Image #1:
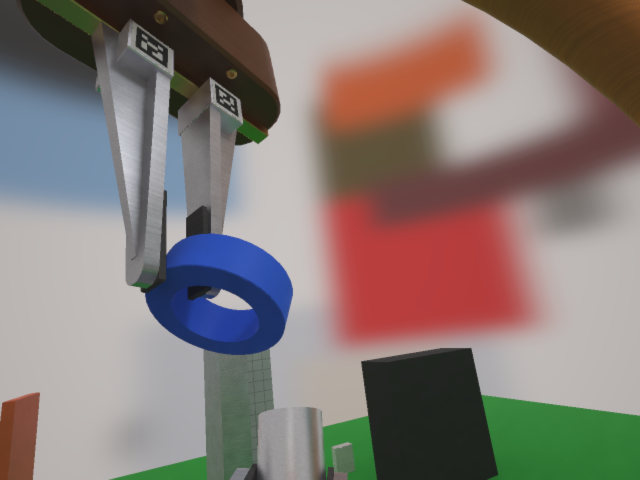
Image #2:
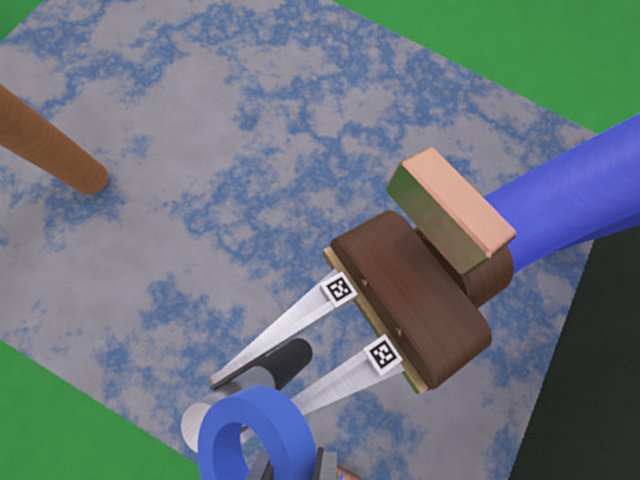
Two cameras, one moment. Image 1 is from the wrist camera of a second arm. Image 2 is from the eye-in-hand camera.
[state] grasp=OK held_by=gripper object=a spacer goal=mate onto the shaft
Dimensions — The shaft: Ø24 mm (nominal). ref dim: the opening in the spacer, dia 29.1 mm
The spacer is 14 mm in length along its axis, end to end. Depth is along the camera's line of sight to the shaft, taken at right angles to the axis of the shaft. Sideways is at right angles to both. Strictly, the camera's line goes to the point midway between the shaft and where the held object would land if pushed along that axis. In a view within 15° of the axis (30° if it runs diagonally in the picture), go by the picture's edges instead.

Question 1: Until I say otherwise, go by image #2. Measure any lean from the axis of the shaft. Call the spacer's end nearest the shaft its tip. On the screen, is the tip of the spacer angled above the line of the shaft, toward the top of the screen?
No
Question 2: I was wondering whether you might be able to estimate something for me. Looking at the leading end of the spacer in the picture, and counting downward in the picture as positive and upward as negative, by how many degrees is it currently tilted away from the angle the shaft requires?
+12°
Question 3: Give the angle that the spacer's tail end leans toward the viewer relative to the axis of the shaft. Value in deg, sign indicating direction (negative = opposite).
-12
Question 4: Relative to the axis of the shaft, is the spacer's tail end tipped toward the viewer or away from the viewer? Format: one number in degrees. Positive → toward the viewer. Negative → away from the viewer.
-12
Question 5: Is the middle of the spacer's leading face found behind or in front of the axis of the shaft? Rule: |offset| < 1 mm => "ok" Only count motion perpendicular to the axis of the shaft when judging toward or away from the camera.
in front
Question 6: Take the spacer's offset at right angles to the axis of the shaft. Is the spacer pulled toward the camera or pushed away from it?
pulled
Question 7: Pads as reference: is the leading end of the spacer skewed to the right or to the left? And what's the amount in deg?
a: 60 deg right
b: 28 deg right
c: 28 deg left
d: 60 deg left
b
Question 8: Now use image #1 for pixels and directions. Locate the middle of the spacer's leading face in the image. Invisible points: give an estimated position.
[215, 316]
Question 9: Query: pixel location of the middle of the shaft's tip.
[290, 413]
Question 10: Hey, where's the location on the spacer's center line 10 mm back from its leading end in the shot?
[225, 293]
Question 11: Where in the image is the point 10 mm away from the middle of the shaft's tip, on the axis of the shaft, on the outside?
[290, 386]
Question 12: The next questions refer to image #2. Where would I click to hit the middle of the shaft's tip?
[202, 428]
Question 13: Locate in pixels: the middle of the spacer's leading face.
[267, 447]
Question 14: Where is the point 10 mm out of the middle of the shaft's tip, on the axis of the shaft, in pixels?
[189, 438]
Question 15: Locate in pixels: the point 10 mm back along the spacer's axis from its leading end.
[249, 460]
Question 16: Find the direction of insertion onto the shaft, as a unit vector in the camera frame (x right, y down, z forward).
[0.26, 0.04, 0.96]
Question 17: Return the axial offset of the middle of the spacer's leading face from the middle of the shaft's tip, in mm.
23.5 mm
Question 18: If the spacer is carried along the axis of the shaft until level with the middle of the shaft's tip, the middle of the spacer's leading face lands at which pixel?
[289, 420]
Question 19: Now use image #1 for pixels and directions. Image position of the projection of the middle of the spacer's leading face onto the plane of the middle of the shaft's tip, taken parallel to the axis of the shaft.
[206, 392]
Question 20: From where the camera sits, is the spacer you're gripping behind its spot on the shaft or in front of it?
In front
